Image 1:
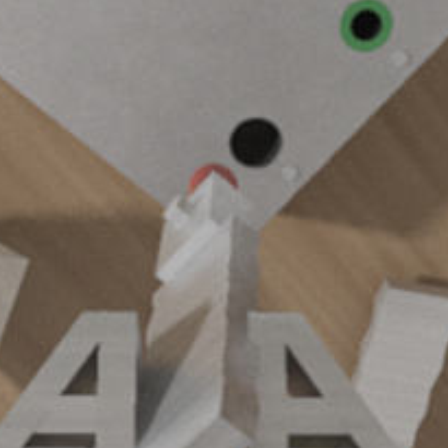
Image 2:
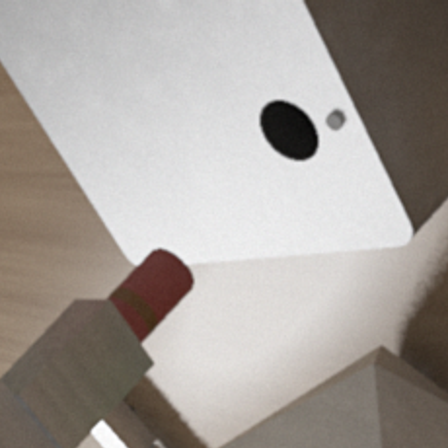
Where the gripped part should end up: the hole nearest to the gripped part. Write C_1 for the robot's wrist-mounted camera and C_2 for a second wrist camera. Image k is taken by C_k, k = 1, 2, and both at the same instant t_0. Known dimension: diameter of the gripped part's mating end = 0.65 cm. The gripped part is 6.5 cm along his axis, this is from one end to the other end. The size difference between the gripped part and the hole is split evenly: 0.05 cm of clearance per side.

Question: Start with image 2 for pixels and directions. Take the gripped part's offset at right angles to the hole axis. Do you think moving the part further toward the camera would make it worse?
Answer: No

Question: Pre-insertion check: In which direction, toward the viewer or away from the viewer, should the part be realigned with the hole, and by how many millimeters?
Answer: Toward the viewer, 6.2 mm

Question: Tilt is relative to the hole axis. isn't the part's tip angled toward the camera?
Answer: yes

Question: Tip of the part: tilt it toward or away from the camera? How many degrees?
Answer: Away, 3°

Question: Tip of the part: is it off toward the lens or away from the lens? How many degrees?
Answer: Toward the lens, 3°
